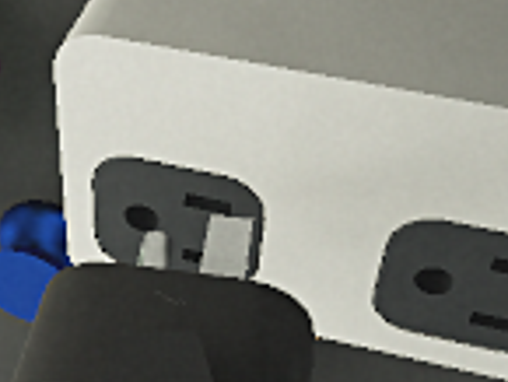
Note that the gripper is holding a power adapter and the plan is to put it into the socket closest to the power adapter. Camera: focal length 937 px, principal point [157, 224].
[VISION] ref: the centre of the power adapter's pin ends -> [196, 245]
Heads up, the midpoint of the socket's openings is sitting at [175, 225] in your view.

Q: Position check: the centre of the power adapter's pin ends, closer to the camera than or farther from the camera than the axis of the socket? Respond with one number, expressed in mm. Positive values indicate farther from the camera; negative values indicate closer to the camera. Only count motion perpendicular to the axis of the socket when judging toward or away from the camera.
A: -6
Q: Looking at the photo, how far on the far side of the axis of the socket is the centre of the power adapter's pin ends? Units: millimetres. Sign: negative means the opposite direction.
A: -6
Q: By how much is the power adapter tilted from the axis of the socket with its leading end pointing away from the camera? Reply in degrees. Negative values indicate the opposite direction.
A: 3
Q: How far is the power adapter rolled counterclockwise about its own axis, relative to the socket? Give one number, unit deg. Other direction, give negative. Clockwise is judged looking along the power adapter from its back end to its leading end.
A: 1
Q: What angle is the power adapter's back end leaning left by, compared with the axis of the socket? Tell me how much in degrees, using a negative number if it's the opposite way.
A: -6
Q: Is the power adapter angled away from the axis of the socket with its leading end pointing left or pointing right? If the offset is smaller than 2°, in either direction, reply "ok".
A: Left
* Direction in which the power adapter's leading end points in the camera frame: [0.17, -0.68, 0.72]
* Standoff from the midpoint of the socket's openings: 8 mm
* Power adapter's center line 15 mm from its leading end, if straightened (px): [170, 318]
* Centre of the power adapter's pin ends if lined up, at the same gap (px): [162, 260]
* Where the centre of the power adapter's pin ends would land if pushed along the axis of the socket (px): [209, 210]
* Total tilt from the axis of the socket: 6°
